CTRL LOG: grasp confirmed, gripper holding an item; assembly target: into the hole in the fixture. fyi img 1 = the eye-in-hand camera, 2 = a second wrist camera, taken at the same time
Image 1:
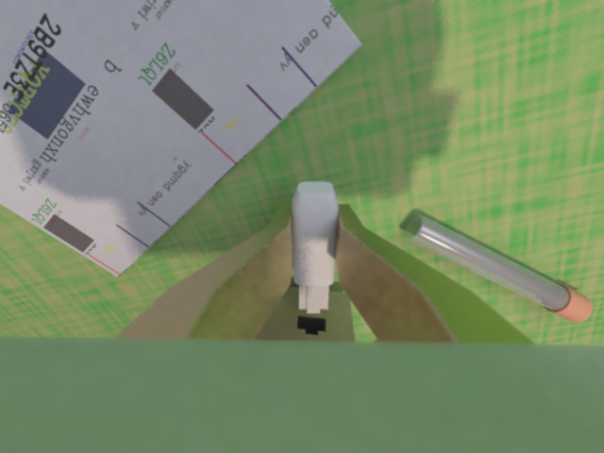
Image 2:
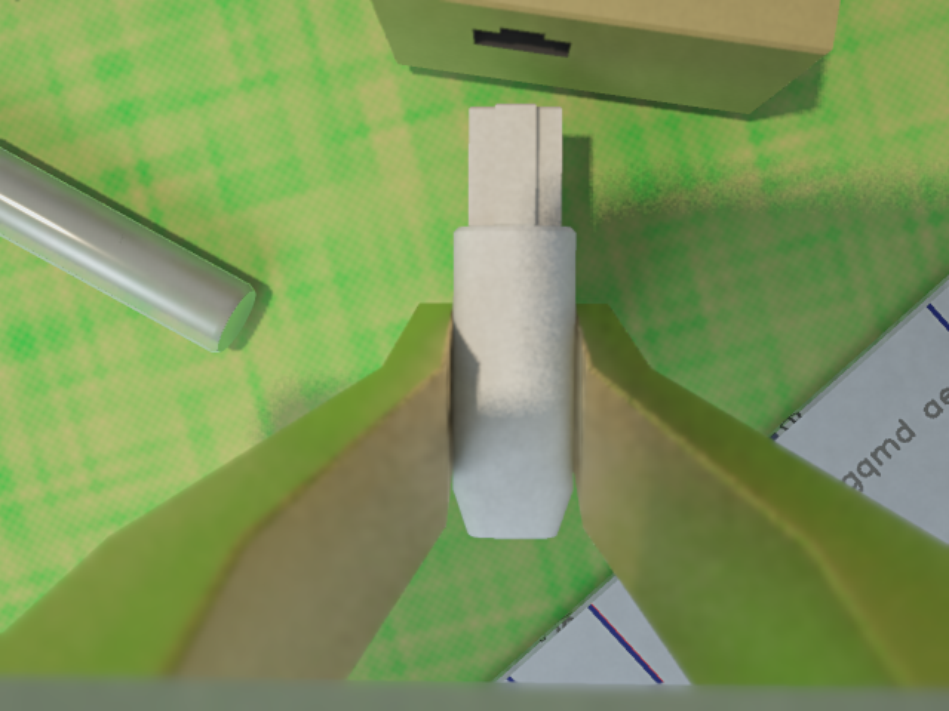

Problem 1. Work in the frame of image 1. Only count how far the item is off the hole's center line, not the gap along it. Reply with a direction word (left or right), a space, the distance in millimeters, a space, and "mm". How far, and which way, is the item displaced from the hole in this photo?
left 1.1 mm
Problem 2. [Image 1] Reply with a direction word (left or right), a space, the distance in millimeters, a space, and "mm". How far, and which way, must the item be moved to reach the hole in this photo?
right 1.1 mm
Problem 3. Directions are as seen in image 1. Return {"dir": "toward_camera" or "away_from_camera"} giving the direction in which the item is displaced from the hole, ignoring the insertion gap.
{"dir": "away_from_camera"}
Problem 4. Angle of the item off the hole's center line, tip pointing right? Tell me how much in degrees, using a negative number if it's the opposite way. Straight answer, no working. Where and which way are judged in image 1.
8
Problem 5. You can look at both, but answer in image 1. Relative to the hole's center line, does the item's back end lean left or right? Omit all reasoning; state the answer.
Left
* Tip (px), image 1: (313, 303)
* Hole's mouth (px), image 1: (311, 323)
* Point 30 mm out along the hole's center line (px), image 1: (323, 269)
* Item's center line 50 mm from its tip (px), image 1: (315, 198)
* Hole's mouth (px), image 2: (521, 43)
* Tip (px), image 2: (515, 111)
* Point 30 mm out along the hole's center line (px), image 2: (486, 284)
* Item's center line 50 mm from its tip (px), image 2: (512, 498)
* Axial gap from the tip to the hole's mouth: 7.5 mm
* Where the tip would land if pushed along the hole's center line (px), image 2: (523, 52)
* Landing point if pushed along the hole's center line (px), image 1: (310, 315)
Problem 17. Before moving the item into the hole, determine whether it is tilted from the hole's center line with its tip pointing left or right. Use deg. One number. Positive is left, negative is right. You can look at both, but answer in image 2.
8
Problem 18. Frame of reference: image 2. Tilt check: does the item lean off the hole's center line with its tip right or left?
Left
